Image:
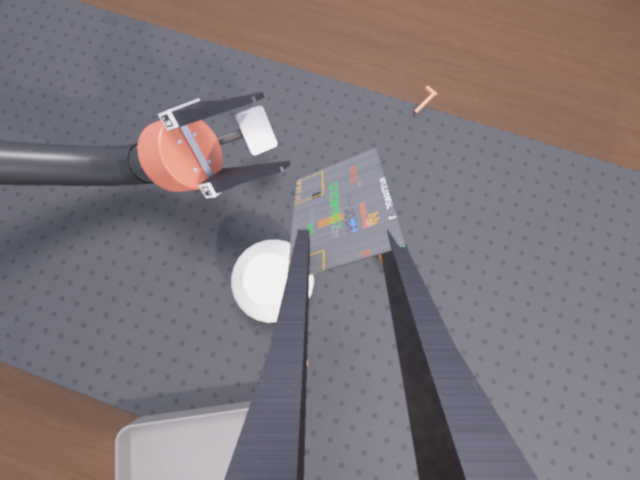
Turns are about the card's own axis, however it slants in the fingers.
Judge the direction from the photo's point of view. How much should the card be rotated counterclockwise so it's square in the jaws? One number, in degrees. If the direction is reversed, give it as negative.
-25
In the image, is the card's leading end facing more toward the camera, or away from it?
Away
